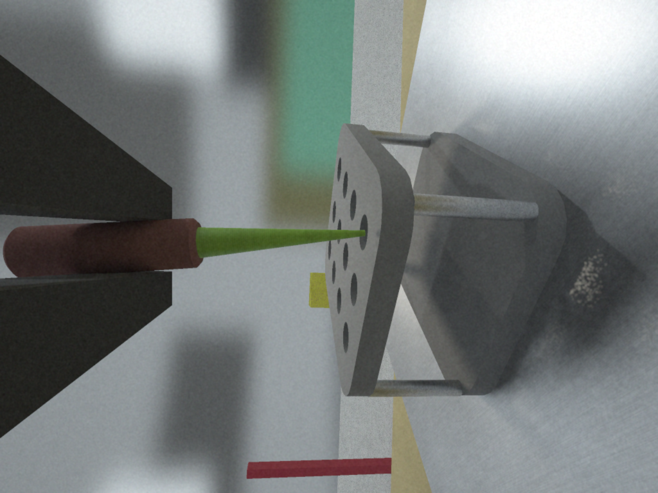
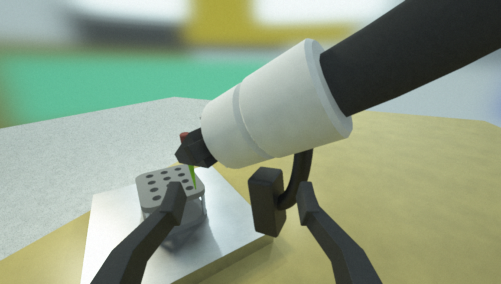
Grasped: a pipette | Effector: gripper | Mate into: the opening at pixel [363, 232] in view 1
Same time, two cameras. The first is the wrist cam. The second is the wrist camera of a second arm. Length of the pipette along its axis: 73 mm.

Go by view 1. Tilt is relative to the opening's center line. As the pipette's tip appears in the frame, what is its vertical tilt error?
Tip tilted up
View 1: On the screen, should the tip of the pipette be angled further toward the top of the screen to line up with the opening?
No
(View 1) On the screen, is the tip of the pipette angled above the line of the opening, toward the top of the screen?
Yes
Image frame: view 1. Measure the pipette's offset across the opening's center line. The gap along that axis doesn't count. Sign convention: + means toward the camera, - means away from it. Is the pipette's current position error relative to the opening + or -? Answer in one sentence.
The error is +.
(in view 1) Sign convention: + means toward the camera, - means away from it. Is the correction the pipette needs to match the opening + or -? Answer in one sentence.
The correction is -.
